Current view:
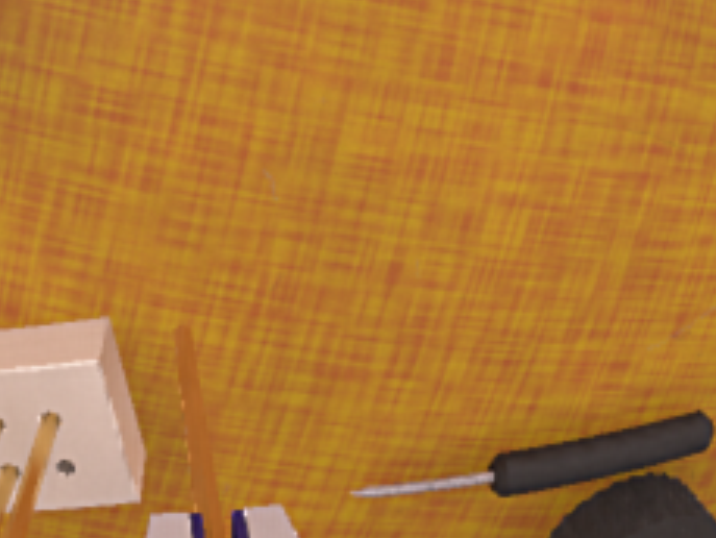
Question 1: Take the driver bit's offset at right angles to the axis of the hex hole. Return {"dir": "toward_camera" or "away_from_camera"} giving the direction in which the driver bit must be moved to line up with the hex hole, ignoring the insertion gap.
{"dir": "away_from_camera"}
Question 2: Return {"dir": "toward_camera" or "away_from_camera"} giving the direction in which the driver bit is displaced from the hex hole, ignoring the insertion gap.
{"dir": "toward_camera"}
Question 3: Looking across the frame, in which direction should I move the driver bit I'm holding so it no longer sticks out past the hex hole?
To the left.
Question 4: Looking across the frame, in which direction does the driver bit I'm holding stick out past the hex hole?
To the right.
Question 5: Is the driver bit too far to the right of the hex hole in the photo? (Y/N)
Y
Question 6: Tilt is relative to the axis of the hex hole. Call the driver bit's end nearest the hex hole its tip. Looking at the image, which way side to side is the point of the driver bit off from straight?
Left
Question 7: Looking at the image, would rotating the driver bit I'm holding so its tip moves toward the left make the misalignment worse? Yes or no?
Yes
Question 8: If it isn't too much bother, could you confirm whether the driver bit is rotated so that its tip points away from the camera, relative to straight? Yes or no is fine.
Yes
